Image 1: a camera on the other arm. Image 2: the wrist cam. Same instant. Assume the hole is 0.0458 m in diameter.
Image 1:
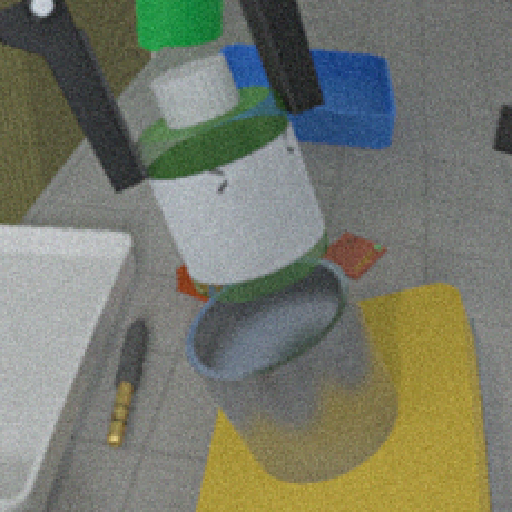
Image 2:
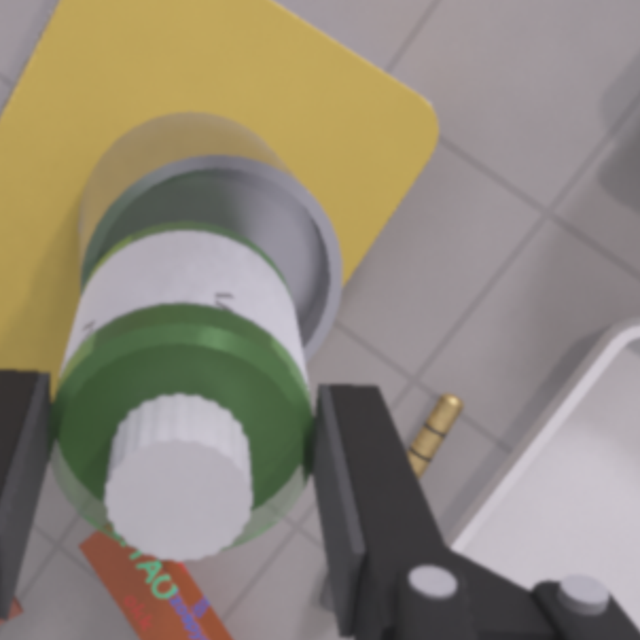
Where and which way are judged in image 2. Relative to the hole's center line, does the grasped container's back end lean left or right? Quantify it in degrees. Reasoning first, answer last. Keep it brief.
Leading end at (186, 320)
50 mm back along its center line: (179, 468)
If it were straight, that would be at (222, 448)
The difference has a component of 47.5 px left
At about 7.24 px/mm, that's 47.5 / 7.24 = 6.6 mm
Its back end leans asin(6.6 / 50) = 8° that way, so its leading end points right
Answer: 8° left
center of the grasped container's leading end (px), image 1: (263, 266)
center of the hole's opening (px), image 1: (265, 313)
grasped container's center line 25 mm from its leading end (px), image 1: (232, 186)
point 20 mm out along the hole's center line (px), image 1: (234, 259)
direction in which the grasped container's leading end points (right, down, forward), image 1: [0.31, 0.74, 0.60]
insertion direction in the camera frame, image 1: [0.40, 0.65, 0.65]
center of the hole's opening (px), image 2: (212, 287)
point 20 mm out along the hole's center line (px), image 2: (226, 324)
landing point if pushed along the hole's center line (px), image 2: (179, 297)
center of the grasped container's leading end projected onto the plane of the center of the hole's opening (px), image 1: (281, 299)
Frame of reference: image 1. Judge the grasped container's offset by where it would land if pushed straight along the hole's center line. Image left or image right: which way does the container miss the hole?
Image right
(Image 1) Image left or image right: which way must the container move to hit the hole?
Image left
